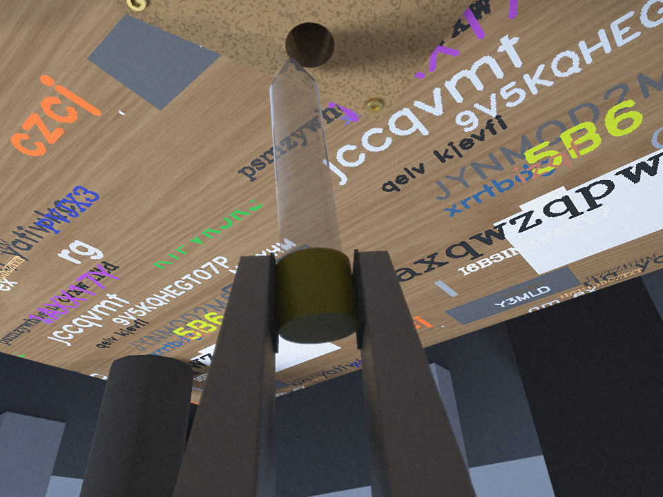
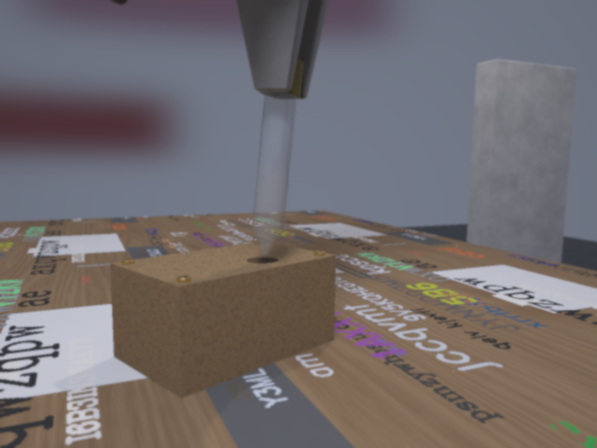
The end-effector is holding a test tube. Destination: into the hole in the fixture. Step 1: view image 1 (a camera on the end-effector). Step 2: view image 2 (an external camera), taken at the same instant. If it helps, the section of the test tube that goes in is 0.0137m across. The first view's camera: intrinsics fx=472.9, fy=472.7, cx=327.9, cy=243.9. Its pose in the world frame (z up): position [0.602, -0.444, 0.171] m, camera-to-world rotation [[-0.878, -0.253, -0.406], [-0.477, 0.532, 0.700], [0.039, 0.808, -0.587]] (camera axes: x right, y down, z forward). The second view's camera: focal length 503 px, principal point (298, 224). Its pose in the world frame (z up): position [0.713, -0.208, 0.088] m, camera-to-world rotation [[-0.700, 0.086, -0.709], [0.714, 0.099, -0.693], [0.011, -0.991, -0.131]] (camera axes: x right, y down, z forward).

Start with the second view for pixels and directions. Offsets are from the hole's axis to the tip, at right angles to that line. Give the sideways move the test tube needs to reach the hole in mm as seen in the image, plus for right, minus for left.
-1.1 mm
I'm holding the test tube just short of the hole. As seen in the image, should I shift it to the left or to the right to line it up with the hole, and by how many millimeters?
To the left, 1.1 mm
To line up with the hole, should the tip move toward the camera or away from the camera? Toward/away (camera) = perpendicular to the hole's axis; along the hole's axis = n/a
away
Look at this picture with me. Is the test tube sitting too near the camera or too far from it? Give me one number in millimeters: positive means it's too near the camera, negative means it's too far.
+6.5 mm
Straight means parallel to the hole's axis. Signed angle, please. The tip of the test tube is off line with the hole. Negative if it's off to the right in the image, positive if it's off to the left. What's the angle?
5°
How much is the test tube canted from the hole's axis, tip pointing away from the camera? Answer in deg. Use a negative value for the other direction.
-2
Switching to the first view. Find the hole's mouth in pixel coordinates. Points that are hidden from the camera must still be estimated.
(309, 46)
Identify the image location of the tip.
(291, 62)
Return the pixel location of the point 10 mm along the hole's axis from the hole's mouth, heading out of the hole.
(310, 65)
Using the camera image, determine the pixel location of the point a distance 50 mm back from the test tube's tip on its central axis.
(305, 197)
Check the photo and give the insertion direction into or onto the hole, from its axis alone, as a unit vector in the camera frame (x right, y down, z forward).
[-0.04, -0.81, 0.59]
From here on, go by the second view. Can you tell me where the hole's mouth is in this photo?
(262, 260)
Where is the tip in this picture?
(265, 255)
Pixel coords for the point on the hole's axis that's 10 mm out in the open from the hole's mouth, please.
(262, 238)
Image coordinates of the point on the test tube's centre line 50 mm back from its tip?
(276, 140)
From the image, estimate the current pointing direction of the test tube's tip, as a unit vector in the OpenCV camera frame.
[-0.10, 0.99, 0.08]
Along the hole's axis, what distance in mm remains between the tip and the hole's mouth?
3.3 mm
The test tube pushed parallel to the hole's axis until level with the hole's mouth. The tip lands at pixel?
(265, 263)
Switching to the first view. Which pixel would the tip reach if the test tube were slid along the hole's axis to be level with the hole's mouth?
(291, 56)
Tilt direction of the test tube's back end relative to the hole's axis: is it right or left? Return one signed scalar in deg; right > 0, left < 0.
4
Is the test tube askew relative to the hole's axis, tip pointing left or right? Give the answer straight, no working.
left
